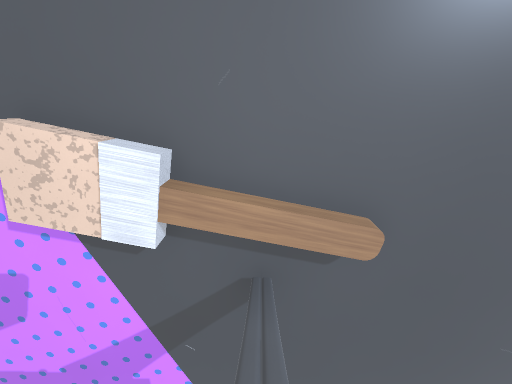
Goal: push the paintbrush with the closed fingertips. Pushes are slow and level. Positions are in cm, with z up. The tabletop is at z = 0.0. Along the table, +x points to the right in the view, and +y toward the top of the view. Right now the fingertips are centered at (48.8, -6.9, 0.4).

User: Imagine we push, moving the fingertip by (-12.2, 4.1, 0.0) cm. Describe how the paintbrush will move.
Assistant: It slides along with almost no turn.

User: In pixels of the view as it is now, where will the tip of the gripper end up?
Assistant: (26, 218)
